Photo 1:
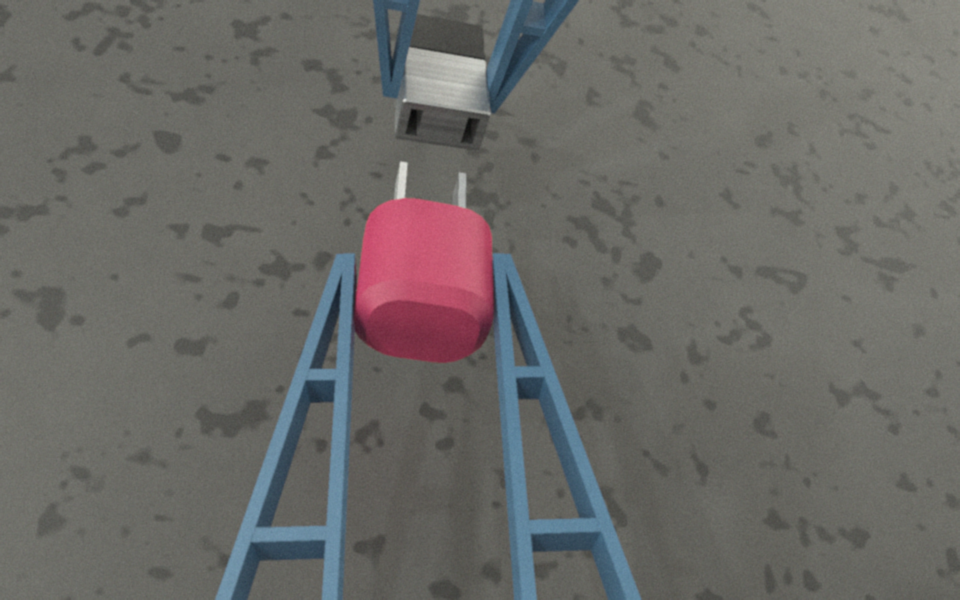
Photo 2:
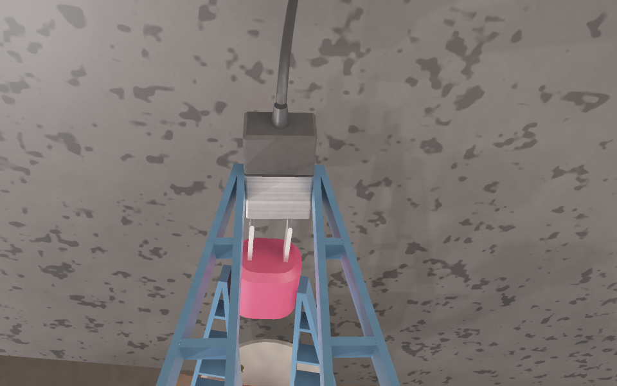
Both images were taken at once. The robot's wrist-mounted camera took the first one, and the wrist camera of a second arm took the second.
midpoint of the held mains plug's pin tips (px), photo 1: (430,177)
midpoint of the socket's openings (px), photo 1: (442,126)
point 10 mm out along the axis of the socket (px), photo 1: (443,158)
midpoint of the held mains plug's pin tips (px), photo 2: (271,220)
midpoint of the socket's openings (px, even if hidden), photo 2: (278,205)
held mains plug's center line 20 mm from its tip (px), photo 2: (267,260)
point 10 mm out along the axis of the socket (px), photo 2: (277,226)
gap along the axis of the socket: 1.2 cm
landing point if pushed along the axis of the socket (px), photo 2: (271,196)
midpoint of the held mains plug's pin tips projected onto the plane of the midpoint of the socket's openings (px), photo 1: (429,139)

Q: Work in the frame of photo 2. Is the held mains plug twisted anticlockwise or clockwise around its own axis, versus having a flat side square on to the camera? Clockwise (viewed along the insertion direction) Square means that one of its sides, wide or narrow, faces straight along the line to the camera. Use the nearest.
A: clockwise

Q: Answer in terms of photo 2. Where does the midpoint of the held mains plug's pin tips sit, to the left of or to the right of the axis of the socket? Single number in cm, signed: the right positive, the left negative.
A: -0.2

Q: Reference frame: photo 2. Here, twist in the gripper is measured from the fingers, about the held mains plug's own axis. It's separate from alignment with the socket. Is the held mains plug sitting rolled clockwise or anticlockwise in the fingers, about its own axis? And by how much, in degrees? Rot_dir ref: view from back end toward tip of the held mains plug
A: clockwise, 10.3°

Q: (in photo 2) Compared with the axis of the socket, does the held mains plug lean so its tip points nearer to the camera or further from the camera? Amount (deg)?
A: further, 4.6°

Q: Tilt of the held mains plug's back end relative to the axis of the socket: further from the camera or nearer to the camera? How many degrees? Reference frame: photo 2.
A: nearer, 4.6°

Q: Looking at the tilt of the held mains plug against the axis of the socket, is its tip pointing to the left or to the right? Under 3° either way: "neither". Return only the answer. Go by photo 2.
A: right

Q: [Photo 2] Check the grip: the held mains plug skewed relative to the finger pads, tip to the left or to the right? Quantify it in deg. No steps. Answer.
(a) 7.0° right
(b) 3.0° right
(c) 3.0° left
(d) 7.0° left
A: b

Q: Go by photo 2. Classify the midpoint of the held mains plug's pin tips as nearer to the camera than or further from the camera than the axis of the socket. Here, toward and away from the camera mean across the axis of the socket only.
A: further

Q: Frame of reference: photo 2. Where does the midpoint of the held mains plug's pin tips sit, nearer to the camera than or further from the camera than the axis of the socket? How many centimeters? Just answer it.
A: further, 0.4 cm
